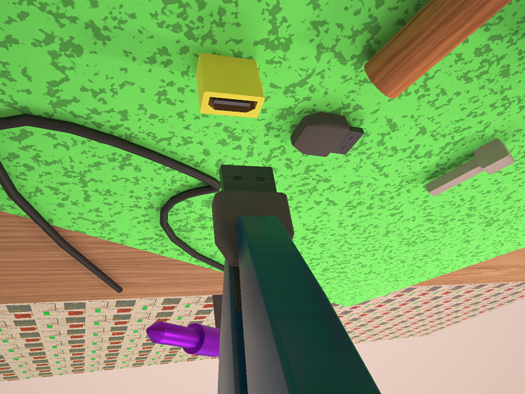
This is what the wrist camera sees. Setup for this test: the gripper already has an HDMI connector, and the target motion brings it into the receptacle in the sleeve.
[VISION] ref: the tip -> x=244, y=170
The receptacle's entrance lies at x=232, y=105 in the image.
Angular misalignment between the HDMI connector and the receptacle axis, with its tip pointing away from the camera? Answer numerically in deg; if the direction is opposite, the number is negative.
0
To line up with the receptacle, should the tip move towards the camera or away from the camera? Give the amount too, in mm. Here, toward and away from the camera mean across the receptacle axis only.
0.9 mm towards
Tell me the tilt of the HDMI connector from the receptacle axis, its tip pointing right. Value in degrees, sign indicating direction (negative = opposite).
+1
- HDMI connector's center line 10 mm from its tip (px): x=249, y=201
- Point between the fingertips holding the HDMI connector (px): x=249, y=229
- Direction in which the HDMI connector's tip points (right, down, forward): [-0.14, -0.85, 0.51]
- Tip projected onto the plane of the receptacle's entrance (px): x=234, y=107
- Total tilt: 1 degree
